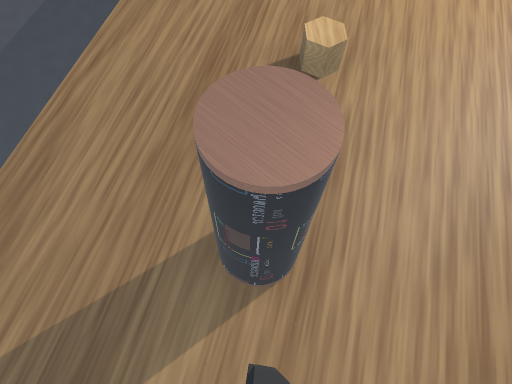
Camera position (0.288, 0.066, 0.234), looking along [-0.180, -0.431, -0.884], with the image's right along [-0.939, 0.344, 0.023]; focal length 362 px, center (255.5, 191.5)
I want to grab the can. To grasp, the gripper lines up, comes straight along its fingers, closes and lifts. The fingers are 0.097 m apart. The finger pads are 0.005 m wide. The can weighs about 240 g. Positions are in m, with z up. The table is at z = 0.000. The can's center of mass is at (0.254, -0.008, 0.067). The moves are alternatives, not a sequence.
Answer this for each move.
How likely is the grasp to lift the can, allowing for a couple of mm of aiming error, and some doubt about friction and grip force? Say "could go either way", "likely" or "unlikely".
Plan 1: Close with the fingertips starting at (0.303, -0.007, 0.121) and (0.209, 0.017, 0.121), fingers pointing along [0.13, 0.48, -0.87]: likely
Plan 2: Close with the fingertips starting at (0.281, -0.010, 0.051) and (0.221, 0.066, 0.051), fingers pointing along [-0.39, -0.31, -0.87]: unlikely
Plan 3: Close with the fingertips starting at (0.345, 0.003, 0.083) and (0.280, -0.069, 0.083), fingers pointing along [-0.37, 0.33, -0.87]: unlikely
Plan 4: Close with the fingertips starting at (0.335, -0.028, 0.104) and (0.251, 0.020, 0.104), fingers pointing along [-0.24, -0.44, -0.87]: unlikely
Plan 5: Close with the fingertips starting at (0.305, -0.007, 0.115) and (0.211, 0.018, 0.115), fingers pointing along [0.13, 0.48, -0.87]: likely
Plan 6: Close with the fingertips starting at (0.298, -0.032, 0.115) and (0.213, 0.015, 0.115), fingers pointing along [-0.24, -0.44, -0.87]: likely
